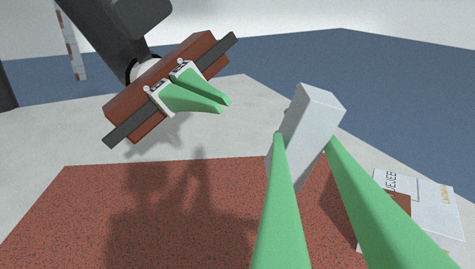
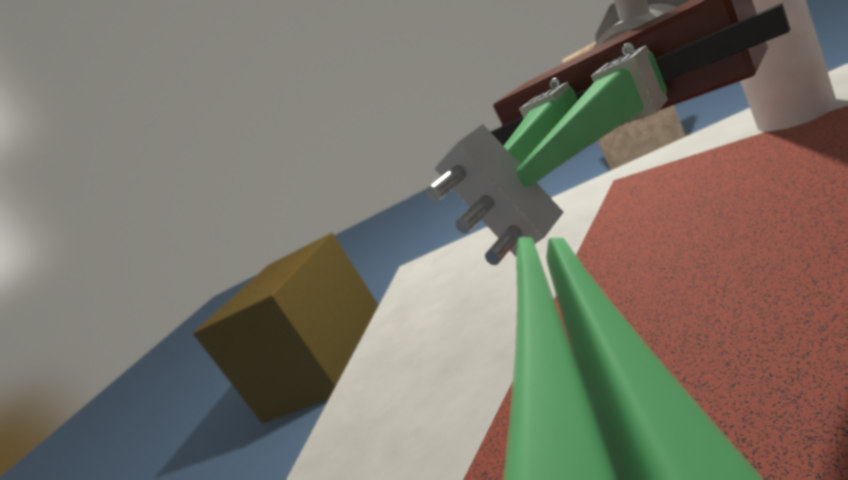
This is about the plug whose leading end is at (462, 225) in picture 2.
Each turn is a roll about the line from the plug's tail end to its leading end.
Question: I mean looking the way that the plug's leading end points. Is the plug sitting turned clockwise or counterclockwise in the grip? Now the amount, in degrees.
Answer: clockwise, 19.0°

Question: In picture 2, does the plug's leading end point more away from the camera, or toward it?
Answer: toward

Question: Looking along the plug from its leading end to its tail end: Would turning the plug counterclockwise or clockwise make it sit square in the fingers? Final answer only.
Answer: clockwise
